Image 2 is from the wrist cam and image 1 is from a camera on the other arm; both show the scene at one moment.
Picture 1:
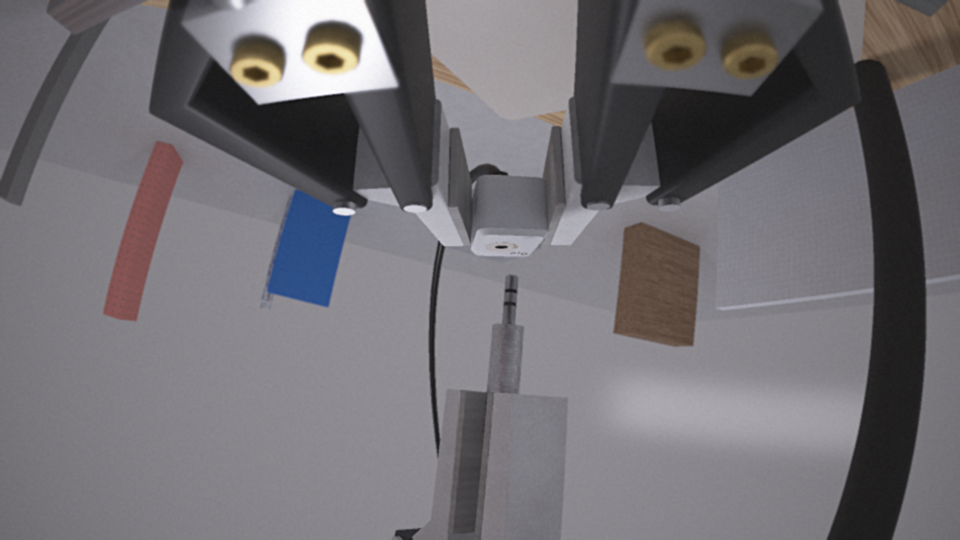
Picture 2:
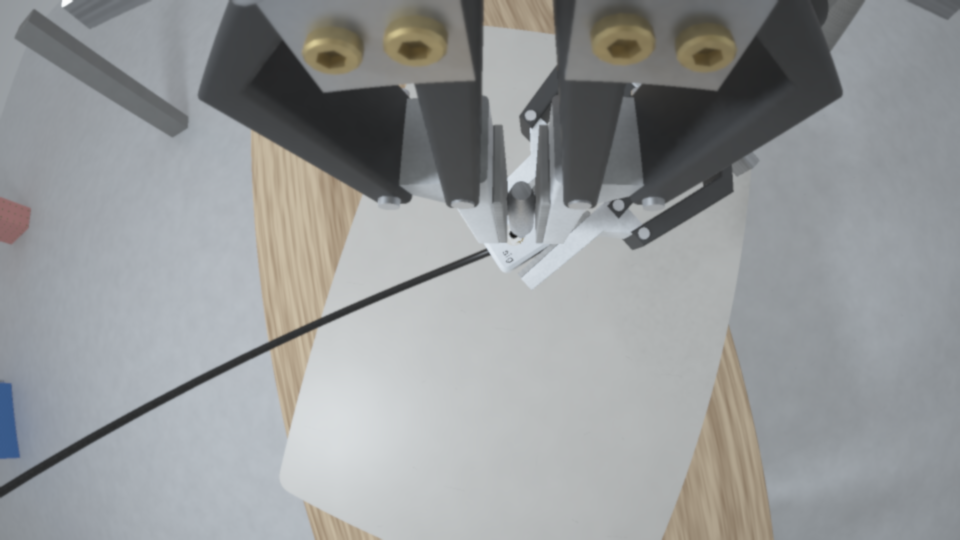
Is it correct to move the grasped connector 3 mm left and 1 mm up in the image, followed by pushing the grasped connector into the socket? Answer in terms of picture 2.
Not yet. Swing the grasped connector's back end 7° down in the image, pivoting on its tip. Then make that move, and guide it straight in.
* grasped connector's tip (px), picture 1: x=512, y=275
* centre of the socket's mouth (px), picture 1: x=501, y=246
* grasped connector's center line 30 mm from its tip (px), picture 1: x=503, y=387
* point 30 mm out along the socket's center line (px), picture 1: x=502, y=356
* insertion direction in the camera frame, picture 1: [0.00, -0.98, 0.22]
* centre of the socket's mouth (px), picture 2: x=513, y=234
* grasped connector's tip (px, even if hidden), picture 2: x=521, y=234
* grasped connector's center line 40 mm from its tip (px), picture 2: x=521, y=200
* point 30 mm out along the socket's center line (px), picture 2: x=512, y=221
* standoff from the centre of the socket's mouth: 8 mm
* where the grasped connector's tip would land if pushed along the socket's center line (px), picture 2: x=521, y=236
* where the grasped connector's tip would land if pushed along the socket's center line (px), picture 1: x=511, y=245

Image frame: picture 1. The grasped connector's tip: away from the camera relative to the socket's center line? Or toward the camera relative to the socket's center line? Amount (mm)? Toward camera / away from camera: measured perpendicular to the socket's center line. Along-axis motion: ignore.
toward, 1 mm

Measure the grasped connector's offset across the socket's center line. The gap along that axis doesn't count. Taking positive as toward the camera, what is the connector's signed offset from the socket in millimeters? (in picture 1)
+1 mm
